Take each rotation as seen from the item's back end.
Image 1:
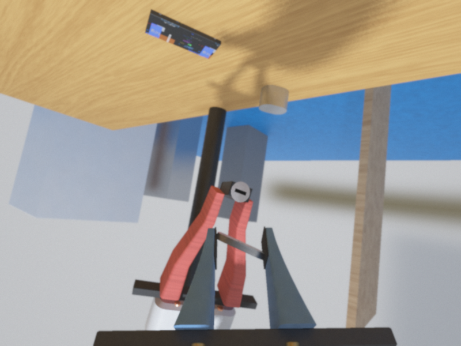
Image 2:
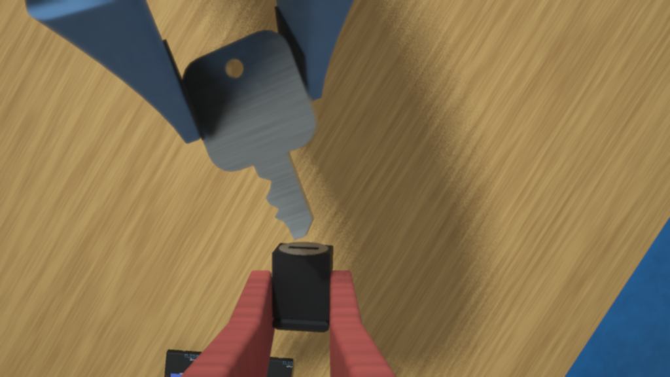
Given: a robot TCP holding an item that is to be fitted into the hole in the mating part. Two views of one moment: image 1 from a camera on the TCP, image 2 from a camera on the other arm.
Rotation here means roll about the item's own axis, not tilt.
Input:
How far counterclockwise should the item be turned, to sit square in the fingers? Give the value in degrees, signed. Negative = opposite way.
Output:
24
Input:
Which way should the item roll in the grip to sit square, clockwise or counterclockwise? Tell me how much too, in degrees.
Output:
24 deg counterclockwise
